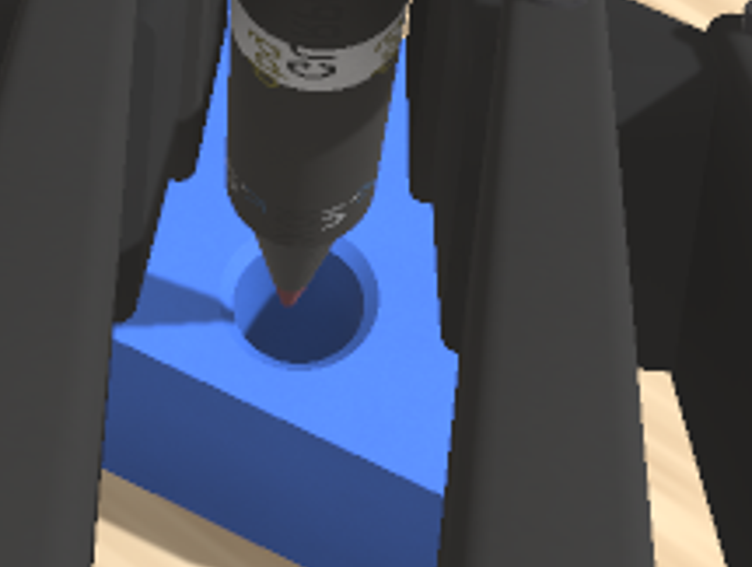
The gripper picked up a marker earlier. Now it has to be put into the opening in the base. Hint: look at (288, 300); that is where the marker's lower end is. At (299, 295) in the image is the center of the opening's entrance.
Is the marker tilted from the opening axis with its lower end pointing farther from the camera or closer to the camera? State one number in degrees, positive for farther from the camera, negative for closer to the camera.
6
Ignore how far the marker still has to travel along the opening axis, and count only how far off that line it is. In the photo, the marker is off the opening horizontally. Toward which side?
The left side
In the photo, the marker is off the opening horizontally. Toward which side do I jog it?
The right side
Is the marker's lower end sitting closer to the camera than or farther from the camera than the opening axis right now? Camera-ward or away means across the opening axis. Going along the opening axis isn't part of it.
Closer
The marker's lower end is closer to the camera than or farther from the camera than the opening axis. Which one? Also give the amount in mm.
4.5 mm closer
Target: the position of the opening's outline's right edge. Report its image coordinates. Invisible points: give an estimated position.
(365, 301)
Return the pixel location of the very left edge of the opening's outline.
(233, 290)
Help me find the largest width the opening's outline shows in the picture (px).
132
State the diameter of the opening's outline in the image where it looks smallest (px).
120
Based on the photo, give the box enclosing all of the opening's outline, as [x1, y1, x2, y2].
[233, 237, 365, 357]
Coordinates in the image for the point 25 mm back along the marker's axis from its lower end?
(296, 224)
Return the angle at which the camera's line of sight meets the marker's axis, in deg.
21
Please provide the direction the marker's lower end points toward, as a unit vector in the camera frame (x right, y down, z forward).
[-0.09, 0.55, 0.83]
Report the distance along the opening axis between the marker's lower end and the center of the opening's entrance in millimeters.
7.2 mm
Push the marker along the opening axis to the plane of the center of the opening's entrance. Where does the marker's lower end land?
(285, 326)
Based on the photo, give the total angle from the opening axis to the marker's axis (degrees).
6
